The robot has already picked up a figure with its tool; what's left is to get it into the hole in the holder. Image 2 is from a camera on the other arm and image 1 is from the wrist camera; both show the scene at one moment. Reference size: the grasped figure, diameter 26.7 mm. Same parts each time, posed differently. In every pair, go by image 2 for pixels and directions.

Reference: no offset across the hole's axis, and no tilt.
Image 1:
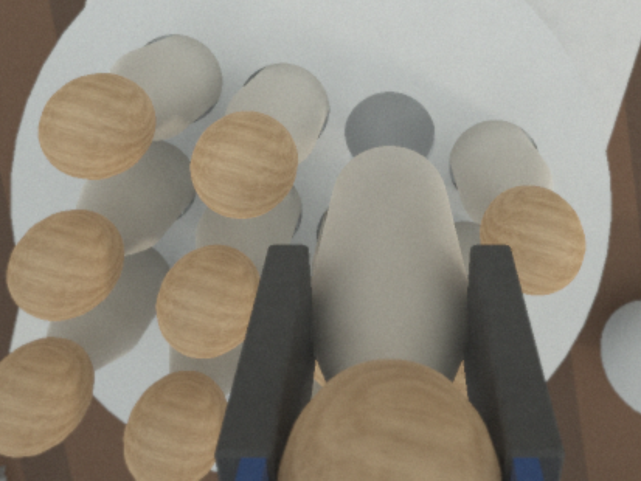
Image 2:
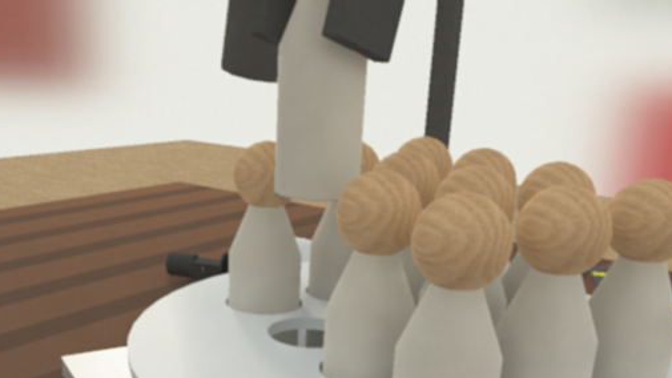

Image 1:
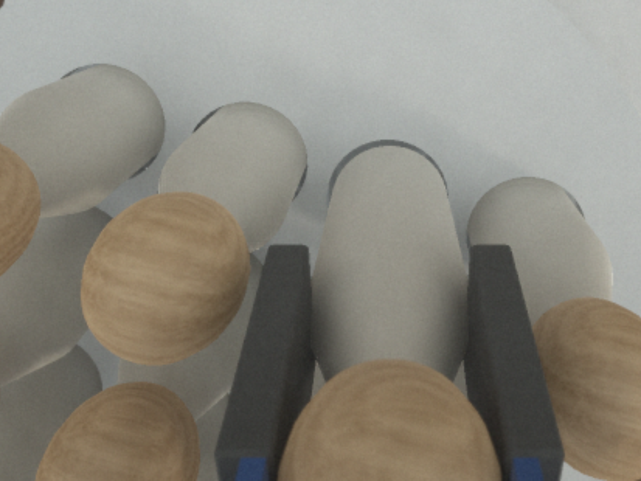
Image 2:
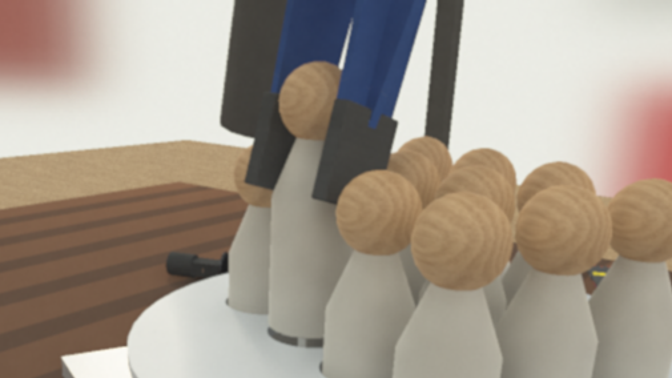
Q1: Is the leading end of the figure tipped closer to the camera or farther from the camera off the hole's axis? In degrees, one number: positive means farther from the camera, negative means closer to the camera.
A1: 0

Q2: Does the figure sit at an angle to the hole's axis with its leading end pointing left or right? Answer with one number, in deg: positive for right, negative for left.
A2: 0

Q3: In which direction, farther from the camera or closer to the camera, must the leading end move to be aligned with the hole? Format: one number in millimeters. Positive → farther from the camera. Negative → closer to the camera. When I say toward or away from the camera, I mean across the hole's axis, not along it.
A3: 0.1

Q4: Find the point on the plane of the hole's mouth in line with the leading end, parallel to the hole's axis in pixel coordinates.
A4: (307, 332)

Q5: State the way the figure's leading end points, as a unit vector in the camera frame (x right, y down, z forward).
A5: [-0.04, 0.94, 0.34]
